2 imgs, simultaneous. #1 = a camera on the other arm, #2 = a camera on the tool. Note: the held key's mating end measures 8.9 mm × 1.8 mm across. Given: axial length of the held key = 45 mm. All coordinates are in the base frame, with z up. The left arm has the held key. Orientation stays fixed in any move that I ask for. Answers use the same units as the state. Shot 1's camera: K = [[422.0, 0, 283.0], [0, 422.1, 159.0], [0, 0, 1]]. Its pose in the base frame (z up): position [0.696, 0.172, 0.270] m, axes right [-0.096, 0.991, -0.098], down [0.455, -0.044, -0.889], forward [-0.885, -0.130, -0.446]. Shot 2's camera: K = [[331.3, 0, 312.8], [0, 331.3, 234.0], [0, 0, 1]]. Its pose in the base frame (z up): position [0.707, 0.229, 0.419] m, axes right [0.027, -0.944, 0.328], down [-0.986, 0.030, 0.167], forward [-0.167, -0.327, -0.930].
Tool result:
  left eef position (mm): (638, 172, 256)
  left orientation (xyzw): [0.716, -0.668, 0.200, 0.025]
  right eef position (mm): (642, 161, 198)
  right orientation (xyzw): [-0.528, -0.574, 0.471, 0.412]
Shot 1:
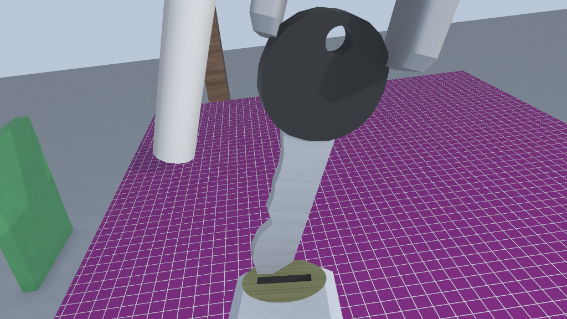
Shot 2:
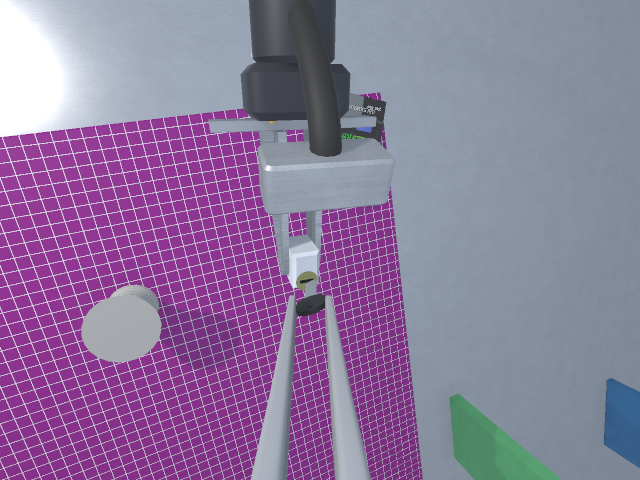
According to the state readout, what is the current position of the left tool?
(638, 172, 256)
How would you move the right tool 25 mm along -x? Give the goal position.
(617, 161, 198)
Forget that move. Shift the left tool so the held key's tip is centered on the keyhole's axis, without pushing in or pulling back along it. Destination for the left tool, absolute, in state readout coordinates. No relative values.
(638, 175, 256)
